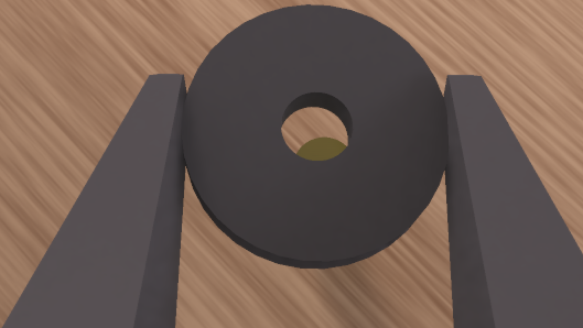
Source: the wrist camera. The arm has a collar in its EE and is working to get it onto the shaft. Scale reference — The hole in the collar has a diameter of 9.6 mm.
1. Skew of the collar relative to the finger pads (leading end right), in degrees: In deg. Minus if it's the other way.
-4

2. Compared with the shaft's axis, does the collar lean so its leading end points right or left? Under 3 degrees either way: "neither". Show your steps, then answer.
Leading end at (313, 139)
10 mm back along its center line: (319, 117)
If it were straight, that would be at (313, 117)
The difference has a component of 5.8 px right
At about 7.72 px/mm, that's 5.8 / 7.72 = 0.8 mm
Its rear end leans asin(0.8 / 10) = 5° that way, so its leading end points left
=> Left

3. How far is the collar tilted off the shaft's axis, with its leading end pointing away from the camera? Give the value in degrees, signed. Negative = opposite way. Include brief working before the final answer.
If it were straight, the collar would be seen about 17° from end-on
It's seen about 18° from end-on
Its rear end leans 18 - 17 = 1° away from the camera, so its leading end points toward the camera
=> -1

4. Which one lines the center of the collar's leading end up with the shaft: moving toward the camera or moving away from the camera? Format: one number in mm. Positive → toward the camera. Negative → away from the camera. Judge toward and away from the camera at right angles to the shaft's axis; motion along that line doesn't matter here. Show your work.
Leading end at (313, 139), shaft at (324, 167)
Gap along the axis ≈ 1.5 mm
Pushed straight on, it lands at (313, 142)
Its miss has a component of 24.6 px away from the camera
Scale that way ≈ 6.9 px/mm
Offset = 24.6 / 6.9 = 3.6 mm
=> 3.6

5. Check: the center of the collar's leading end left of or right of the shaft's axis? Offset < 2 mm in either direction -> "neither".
neither

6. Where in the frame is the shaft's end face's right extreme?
(355, 167)

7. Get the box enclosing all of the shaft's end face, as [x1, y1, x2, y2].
[292, 137, 355, 198]

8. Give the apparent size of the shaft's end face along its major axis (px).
63 px

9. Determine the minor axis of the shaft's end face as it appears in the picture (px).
61 px

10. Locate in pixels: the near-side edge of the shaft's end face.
(323, 198)

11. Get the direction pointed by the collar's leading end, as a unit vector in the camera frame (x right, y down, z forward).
[-0.09, 0.38, 0.92]

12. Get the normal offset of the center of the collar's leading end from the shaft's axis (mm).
3.9 mm
